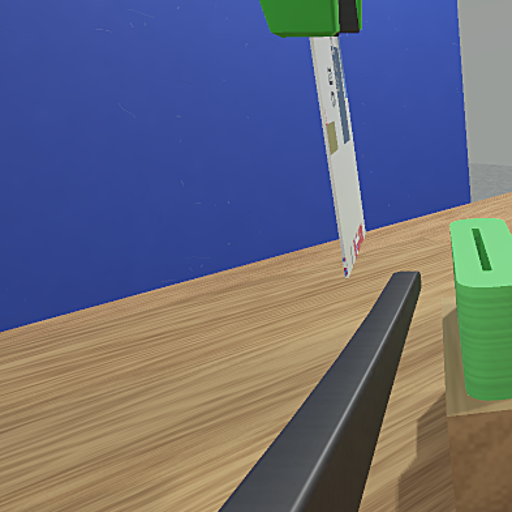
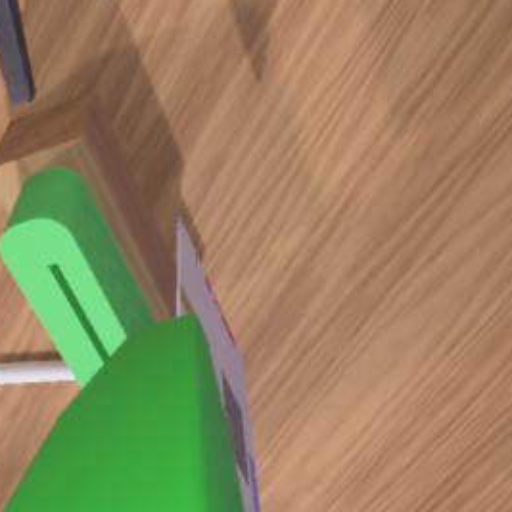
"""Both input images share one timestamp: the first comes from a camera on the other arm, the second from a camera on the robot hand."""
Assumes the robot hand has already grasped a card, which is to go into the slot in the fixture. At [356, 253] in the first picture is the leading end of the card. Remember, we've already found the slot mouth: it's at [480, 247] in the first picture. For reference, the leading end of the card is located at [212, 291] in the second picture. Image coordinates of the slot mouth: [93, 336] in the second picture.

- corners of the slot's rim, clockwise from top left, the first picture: [471, 228], [478, 228], [492, 270], [482, 271]
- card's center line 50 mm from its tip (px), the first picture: [334, 91]
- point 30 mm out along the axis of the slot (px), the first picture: [474, 157]
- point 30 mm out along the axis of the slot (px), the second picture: [83, 399]
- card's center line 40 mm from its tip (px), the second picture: [217, 376]
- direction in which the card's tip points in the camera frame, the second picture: [-0.08, -0.55, 0.83]
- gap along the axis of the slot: 1.5 mm
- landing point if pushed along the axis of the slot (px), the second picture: [211, 289]
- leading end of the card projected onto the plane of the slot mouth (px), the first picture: [357, 258]

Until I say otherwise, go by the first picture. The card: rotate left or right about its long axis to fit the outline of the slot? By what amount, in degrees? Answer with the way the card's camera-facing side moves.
0°

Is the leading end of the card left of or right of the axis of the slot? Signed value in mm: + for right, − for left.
-40.6

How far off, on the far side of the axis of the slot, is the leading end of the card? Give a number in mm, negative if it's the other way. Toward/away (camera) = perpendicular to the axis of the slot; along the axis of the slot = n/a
-1.4

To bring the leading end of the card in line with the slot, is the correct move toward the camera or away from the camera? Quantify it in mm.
away, 1.4 mm
